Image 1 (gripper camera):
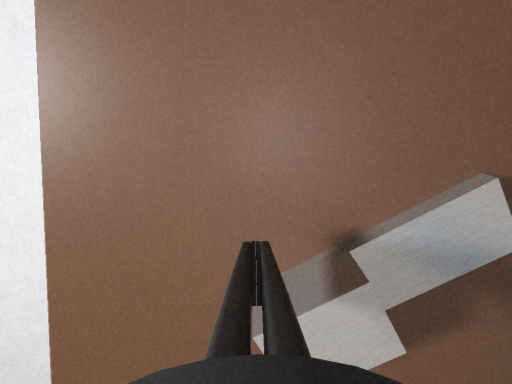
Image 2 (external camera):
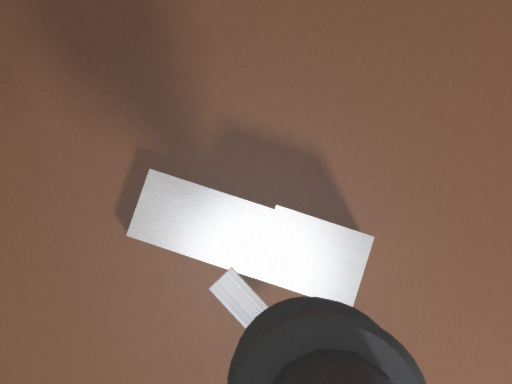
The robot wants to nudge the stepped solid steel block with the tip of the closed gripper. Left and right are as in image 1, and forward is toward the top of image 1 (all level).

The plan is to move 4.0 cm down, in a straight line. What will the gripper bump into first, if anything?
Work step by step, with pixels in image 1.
Path of the gripper's tip: [255, 254] to [255, 223]
Height above the table: 3.5 cm to -0.5 cm
After 3.6 cm, a finger hits the table at [256, 214].
Answer: The table

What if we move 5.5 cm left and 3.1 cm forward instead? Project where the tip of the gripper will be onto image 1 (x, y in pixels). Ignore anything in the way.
[129, 191]
